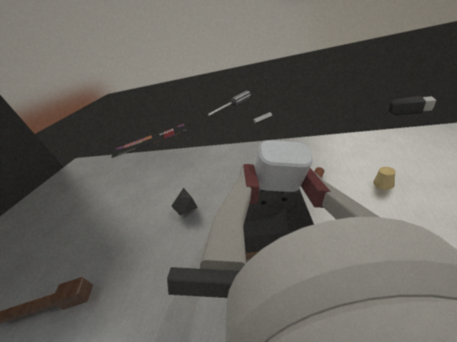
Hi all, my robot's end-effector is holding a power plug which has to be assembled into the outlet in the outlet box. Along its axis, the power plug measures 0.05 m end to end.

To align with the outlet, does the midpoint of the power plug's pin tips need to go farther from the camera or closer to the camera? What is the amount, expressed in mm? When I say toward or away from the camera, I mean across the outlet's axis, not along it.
Closer, 3.7 mm

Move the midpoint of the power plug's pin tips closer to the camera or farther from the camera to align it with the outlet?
Closer

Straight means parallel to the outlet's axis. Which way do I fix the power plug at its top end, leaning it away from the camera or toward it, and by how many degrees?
Away from the camera, 11.6°

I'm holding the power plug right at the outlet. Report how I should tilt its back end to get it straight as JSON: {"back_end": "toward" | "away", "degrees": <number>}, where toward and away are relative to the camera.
{"back_end": "away", "degrees": 11.6}

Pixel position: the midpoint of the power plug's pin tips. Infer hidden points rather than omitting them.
x=271, y=191

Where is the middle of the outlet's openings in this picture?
x=273, y=200

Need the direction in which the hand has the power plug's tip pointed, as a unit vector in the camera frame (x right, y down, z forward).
[-0.05, 0.65, 0.76]

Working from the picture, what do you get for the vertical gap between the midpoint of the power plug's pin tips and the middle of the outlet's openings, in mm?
8.3 mm
